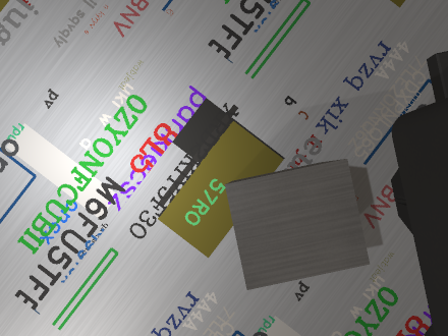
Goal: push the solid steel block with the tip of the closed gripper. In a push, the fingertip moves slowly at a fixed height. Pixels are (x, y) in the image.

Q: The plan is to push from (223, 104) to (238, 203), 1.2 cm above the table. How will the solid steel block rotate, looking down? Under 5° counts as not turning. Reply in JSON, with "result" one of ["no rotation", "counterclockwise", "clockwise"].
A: {"result": "counterclockwise"}

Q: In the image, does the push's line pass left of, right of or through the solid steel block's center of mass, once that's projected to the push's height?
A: Left of it

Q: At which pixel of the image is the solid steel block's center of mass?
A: (289, 215)

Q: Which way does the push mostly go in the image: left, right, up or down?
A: down
